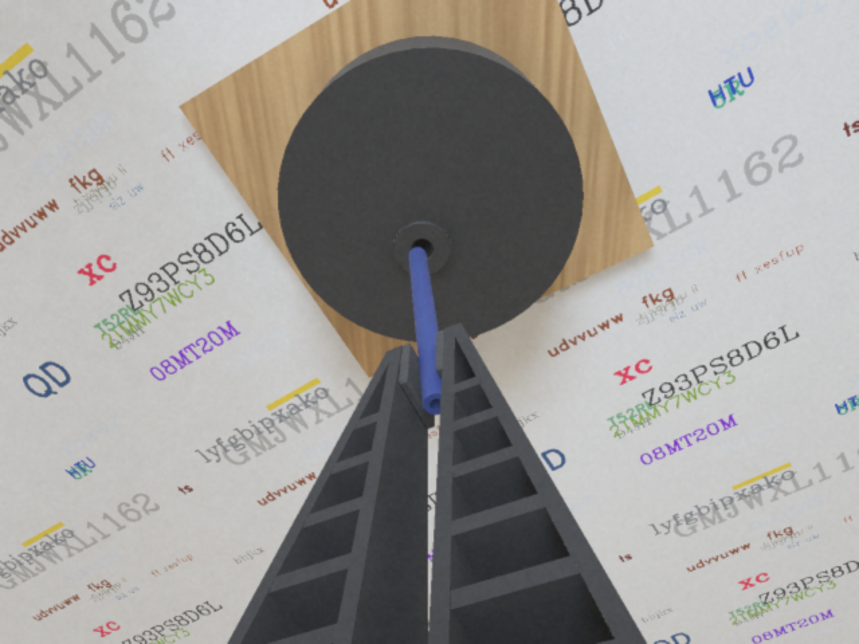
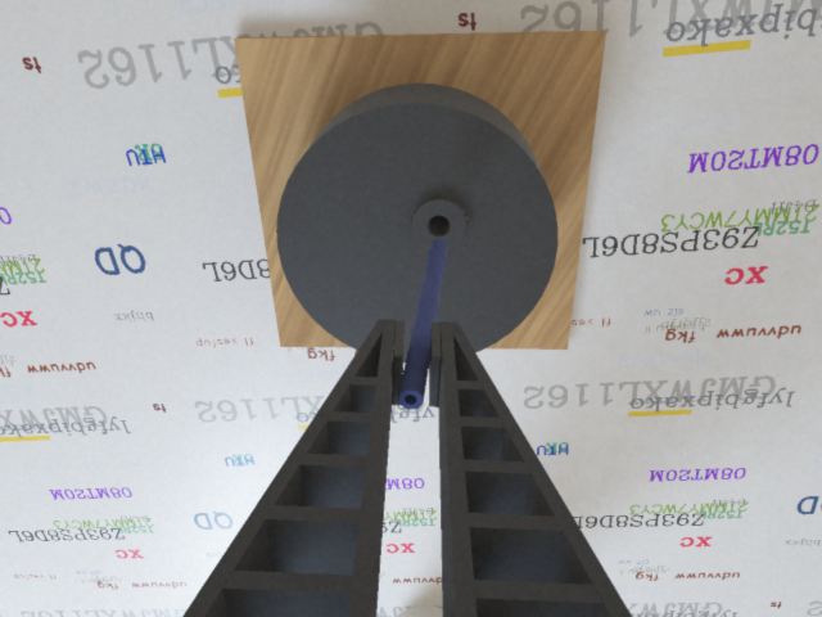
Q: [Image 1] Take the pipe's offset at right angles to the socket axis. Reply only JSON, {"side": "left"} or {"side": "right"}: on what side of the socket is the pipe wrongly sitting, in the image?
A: {"side": "left"}
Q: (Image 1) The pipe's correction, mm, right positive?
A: 1.7 mm
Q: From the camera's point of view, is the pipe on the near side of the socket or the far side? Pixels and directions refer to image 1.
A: The near side.
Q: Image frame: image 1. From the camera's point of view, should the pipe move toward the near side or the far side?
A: Toward the far side.
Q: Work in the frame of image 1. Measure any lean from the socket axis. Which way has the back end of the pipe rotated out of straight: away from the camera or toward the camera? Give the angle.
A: Toward the camera, 2°
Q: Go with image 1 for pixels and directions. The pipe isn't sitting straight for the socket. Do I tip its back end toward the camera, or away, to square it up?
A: Away
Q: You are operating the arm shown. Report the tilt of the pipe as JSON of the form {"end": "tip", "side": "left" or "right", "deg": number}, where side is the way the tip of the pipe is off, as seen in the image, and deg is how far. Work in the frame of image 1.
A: {"end": "tip", "side": "left", "deg": 3}
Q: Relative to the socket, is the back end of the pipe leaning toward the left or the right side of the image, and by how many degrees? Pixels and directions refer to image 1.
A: Toward the right side, 3 degrees
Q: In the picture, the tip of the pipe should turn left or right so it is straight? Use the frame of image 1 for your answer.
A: right
